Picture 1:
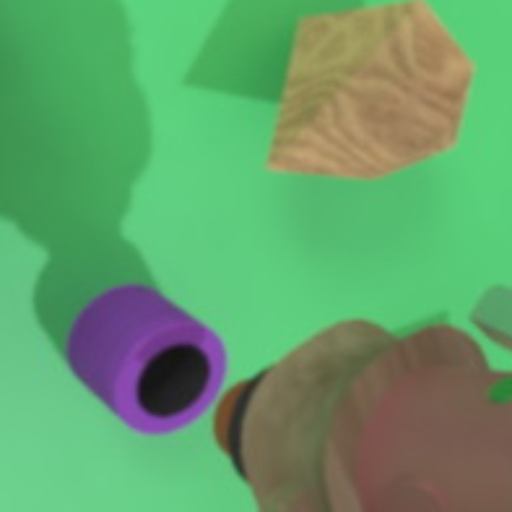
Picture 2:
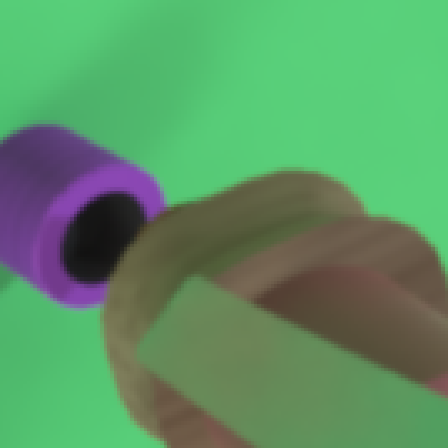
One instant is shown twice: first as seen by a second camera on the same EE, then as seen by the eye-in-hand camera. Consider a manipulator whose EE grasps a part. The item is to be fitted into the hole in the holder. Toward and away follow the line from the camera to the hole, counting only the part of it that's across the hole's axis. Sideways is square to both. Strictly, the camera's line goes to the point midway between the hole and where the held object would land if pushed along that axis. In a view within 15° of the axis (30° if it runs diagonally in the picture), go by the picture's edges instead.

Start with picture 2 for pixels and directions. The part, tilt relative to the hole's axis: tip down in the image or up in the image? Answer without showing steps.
Up
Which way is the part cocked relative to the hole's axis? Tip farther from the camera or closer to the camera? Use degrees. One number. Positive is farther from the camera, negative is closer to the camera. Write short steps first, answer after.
If it were straight, the part would be seen about 47° from end-on
It's seen about 31° from end-on
Its tail end leans 47 - 31 = 16° closer to the camera, so its tip points farther from the camera
Final answer: 16
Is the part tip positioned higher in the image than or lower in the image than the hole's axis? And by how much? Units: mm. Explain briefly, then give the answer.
Tip at (182, 250), hole at (104, 238)
Gap along the axis ≈ 12.5 mm
Pushed straight in, it lands at (111, 209)
Its miss has a component of 28.7 px up in the image
Scale that way ≈ 9.06 px/mm
Offset = 28.7 / 9.06 = 3.2 mm
Final answer: 3.2 mm higher
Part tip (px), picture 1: (246, 419)
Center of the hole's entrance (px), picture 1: (173, 380)
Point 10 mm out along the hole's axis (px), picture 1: (213, 412)
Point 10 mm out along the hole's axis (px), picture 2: (160, 272)
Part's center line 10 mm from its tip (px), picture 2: (219, 285)
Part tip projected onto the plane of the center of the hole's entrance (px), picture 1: (195, 380)
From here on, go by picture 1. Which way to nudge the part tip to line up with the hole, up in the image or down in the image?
Down
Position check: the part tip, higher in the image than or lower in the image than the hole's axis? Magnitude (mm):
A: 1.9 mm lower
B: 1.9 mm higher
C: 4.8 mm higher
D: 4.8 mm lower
B
